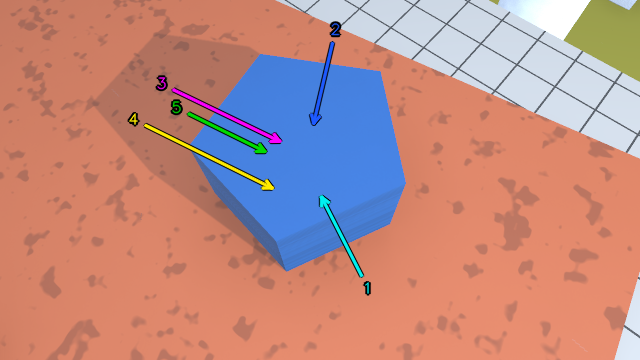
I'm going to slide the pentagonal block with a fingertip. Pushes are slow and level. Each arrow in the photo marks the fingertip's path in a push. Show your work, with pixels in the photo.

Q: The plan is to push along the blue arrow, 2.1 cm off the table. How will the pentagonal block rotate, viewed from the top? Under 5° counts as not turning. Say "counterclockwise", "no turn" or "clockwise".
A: Center of mass: [304, 160]
Path: [332, 43] to [313, 123]
The line of the push goes through the center of mass.
That leaves almost no lever to turn it.
Answer: no turn
